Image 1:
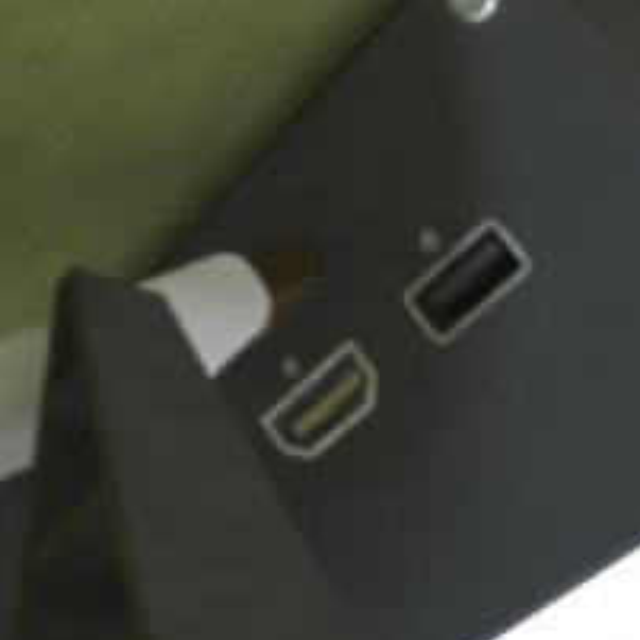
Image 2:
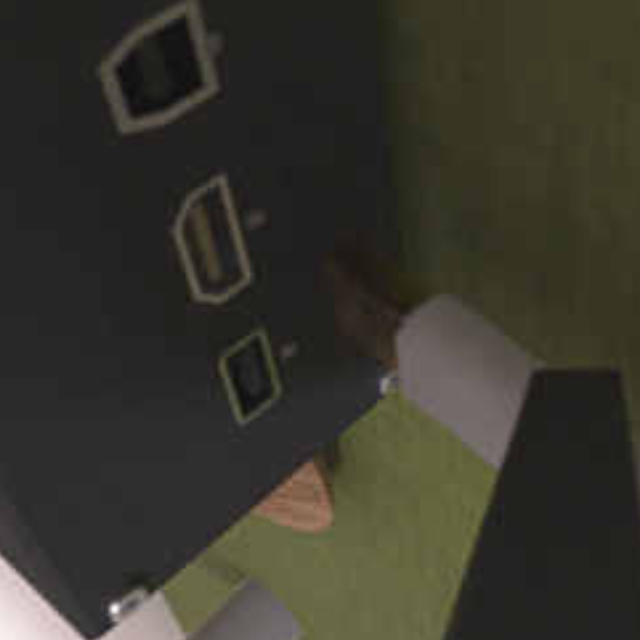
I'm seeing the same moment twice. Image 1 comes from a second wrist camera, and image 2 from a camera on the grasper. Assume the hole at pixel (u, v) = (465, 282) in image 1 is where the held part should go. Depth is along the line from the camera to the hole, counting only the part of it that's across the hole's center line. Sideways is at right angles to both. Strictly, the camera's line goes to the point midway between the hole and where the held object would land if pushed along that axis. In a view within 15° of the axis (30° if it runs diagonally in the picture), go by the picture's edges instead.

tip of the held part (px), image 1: (286, 285)
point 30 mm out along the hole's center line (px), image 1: (288, 369)
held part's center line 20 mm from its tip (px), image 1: (162, 339)
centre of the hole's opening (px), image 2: (250, 377)
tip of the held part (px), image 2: (346, 281)
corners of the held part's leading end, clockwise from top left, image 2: (323, 258), (356, 234), (366, 303), (336, 326)
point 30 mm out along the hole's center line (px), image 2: (441, 535)
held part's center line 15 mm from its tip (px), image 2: (445, 358)
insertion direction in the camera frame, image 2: [-0.77, -0.53, 0.35]
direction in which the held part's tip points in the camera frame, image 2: [-0.77, -0.54, 0.35]
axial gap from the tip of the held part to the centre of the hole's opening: 6.1 mm
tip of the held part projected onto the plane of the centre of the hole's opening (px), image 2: (307, 252)
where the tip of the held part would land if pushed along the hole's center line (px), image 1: (319, 271)
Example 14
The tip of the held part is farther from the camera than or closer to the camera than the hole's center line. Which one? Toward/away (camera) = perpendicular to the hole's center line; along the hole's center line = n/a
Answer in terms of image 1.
farther
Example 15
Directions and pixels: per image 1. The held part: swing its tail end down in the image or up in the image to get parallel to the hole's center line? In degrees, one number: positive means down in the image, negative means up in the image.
-1
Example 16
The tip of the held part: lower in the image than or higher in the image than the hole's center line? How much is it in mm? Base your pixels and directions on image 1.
6.9 mm higher
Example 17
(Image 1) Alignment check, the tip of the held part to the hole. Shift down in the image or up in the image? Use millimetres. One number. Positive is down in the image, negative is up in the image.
6.9
